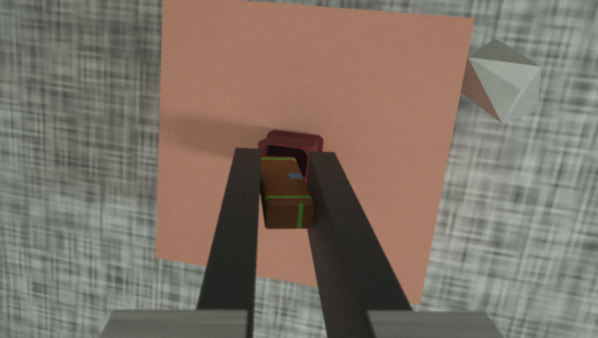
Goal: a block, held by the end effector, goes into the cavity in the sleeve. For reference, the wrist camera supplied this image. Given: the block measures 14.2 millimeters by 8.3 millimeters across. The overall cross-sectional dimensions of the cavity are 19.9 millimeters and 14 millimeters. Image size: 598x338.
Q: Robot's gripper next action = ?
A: Tilt the block's tail end 18° left and 10° toward the top of the picture, pivoting on its leading end. Then push it straight in.
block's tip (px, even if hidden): (276, 166)
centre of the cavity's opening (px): (283, 163)
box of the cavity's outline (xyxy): [259, 144, 307, 181]
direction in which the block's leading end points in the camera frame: [-0.15, -0.36, 0.92]
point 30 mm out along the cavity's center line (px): (264, 179)
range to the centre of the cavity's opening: 15.7 cm
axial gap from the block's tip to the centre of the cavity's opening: 12 mm
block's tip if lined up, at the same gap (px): (276, 168)
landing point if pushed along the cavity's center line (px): (282, 161)
